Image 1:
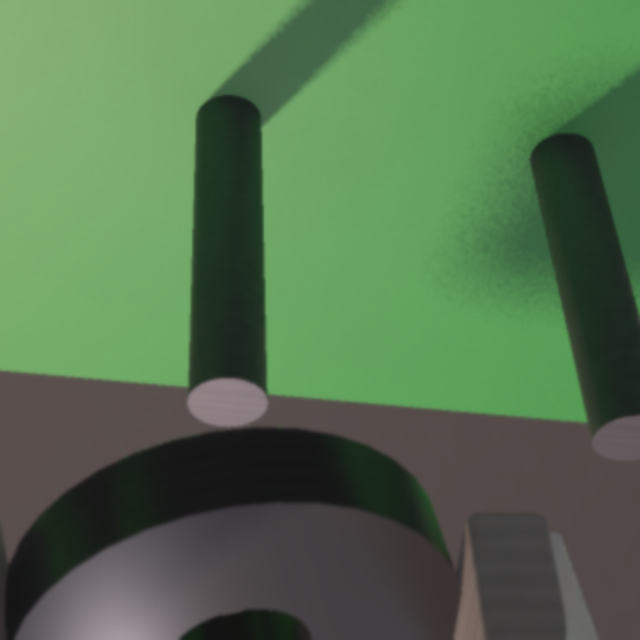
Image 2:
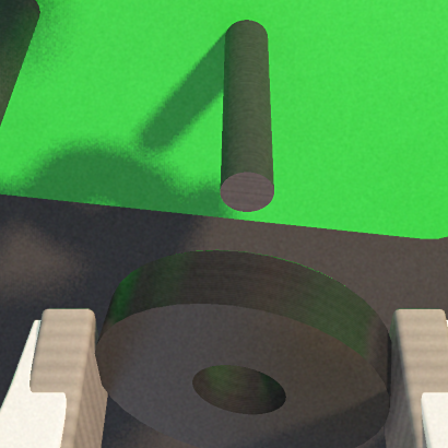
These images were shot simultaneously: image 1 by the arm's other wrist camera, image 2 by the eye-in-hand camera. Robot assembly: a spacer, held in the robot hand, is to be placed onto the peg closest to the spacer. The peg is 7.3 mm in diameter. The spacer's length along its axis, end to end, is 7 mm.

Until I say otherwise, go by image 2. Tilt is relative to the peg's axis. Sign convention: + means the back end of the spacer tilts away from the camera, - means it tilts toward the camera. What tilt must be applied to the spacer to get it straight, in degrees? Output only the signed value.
-6.4
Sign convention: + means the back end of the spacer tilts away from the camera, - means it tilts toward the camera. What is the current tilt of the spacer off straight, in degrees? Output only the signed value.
+6.4
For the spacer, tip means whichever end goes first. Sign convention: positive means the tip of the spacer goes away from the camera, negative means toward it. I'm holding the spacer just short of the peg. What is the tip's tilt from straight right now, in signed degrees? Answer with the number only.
-6.4
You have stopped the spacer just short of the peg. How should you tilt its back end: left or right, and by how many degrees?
Right, 9.4°
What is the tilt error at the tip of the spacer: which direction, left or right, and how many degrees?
Right, 9.4°
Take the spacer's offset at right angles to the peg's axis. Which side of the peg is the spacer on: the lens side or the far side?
the far side
